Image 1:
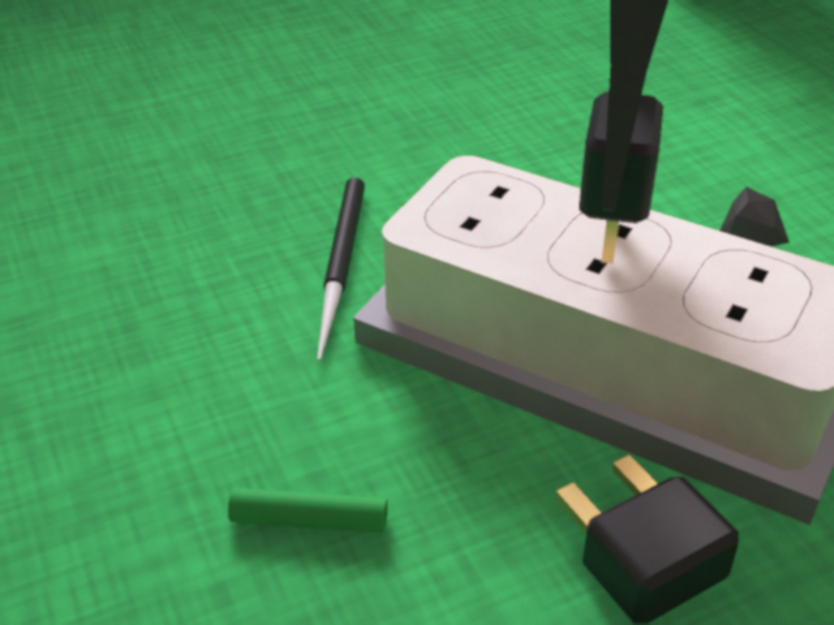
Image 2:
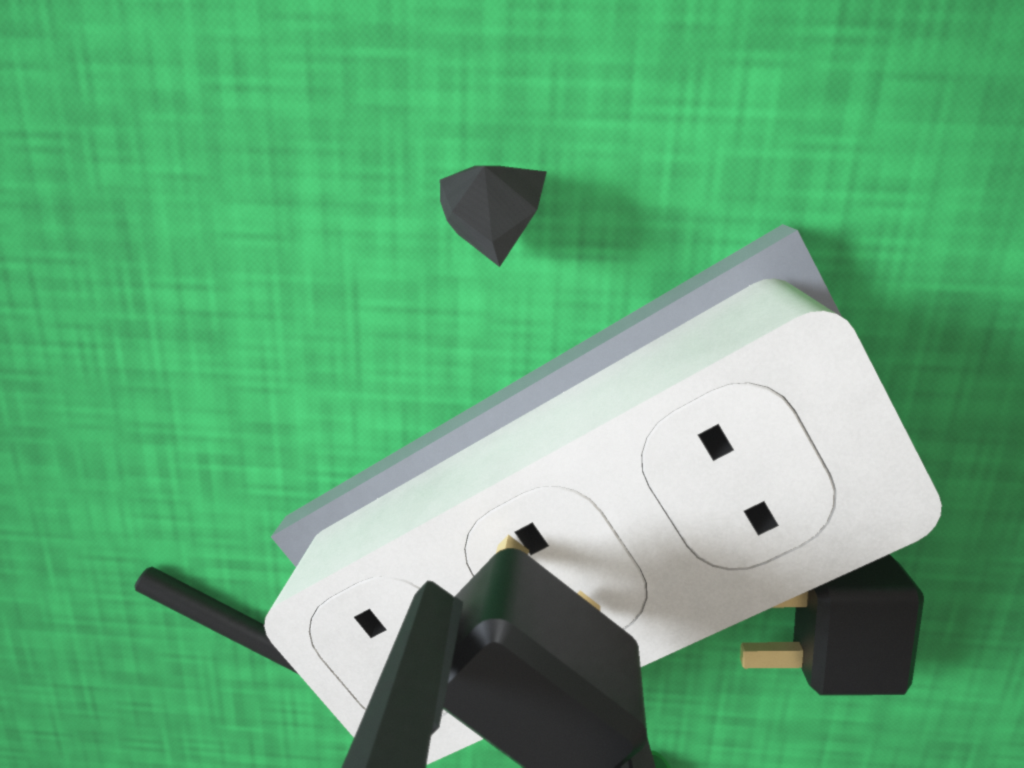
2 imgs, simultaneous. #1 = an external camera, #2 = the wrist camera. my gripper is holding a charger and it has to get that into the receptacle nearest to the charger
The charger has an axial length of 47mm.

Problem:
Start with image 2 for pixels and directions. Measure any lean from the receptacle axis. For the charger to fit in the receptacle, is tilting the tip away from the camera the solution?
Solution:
No
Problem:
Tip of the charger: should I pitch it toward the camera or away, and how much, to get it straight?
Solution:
Toward, 2°
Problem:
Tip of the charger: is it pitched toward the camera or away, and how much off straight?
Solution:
Away, 2°
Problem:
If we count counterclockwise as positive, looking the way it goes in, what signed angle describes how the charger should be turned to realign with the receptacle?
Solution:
-18°
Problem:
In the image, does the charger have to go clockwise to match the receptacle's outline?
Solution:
Yes.
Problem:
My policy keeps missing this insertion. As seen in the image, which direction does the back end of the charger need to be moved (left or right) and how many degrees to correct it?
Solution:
Right, 2 degrees
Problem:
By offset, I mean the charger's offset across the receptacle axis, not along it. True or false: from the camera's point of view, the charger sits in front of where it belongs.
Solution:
True
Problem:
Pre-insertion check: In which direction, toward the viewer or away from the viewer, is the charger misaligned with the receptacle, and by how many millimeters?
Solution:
Toward the viewer, 1 mm
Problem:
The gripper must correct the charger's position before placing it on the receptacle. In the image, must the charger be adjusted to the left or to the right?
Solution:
To the right
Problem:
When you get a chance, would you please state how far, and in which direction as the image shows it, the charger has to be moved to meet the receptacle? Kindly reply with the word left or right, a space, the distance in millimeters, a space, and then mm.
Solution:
right 2 mm
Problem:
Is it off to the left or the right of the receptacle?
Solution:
left
